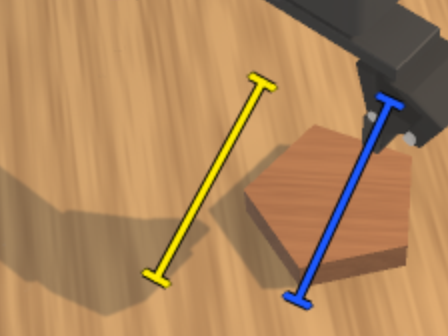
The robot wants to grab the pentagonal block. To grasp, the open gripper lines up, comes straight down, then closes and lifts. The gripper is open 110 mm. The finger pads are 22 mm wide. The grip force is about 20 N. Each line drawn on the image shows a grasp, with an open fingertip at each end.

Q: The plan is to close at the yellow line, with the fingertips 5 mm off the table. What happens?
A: The fingers miss it, and close on air.
